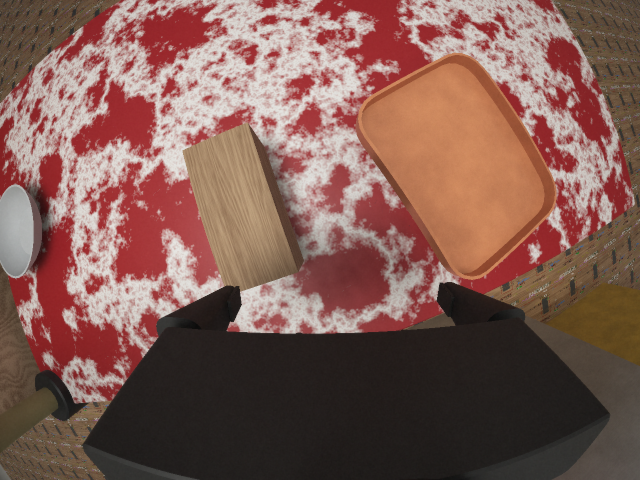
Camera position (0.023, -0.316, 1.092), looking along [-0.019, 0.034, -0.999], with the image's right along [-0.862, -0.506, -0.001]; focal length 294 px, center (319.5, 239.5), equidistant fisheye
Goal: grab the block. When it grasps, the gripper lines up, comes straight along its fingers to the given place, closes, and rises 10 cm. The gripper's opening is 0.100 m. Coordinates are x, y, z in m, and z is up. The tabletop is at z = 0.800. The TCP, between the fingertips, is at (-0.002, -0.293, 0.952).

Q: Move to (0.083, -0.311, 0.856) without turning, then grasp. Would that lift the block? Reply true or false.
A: true

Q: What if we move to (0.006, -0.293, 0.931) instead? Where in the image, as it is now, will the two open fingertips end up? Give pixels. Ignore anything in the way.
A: (238, 279) and (413, 277)

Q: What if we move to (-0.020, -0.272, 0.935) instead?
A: (259, 334) and (430, 330)

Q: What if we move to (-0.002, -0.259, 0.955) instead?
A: (211, 349) and (404, 349)

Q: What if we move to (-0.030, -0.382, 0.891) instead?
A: (362, 186) and (487, 190)

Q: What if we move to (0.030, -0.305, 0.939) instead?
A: (207, 241) and (392, 239)

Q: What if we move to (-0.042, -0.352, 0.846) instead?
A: (349, 231) and (458, 231)

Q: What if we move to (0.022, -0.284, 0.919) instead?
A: (215, 275) and (378, 274)

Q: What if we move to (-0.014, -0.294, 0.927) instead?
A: (269, 295) and (437, 291)
